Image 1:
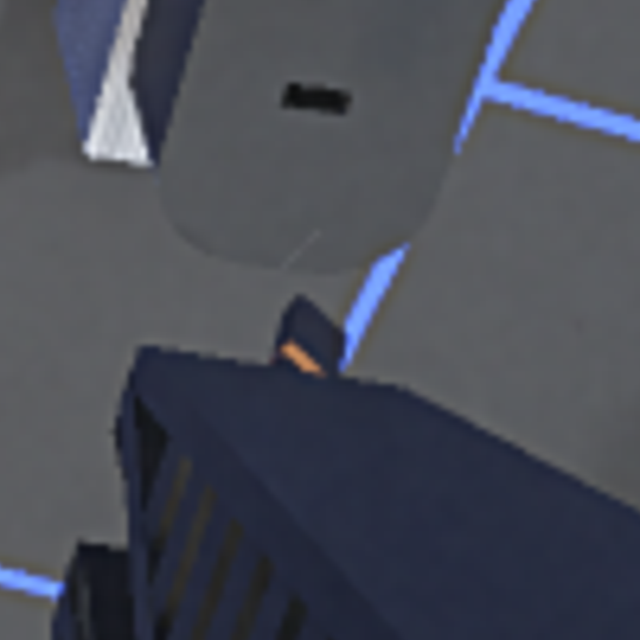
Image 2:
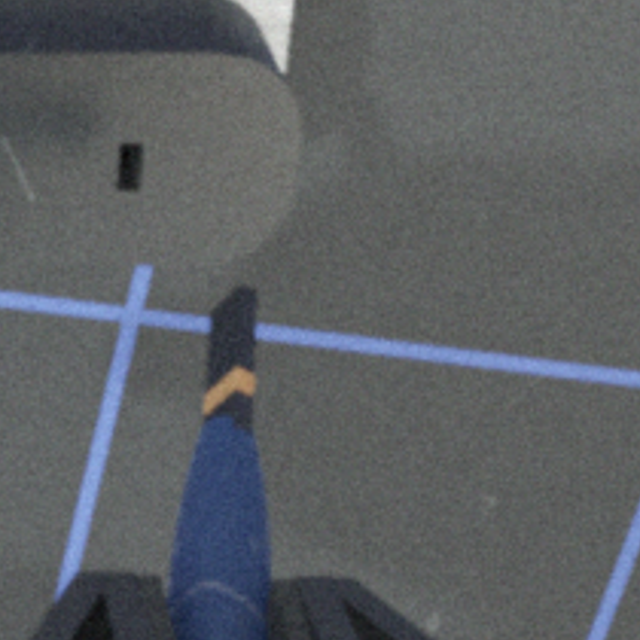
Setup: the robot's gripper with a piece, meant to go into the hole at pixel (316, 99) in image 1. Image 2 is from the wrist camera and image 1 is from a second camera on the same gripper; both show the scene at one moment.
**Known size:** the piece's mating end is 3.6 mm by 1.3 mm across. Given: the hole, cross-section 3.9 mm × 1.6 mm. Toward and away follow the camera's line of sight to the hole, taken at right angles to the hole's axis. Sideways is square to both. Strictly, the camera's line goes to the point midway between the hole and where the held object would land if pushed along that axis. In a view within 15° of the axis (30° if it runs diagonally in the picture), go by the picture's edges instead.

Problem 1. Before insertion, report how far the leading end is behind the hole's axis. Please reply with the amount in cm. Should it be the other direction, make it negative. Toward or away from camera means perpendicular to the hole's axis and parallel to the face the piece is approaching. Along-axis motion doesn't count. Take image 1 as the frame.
0.3

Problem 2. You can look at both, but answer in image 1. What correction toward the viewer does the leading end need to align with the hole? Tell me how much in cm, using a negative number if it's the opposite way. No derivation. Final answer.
0.3

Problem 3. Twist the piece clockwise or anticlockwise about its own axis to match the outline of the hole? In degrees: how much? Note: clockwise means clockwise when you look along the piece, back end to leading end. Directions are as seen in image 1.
anticlockwise, 28 deg

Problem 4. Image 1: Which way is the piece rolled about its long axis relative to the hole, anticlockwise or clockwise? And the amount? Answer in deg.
clockwise, 28 deg

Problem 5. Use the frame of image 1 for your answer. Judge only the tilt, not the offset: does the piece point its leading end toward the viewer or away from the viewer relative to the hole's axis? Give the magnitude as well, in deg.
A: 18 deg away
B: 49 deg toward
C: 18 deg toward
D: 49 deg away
A

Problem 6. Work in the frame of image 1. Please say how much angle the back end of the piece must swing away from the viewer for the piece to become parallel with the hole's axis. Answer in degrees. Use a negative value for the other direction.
18

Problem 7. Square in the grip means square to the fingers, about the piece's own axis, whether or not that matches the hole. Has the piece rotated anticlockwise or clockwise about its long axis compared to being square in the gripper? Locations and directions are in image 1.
clockwise
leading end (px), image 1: (317, 321)
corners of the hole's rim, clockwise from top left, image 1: (288, 83), (351, 93), (343, 115), (281, 106)
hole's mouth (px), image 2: (130, 167)
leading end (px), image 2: (233, 301)
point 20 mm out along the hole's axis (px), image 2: (171, 302)
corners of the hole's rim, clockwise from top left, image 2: (121, 144), (143, 144), (138, 191), (117, 191)
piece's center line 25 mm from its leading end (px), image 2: (218, 609)
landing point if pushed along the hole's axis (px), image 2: (194, 190)
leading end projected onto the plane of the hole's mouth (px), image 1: (265, 163)
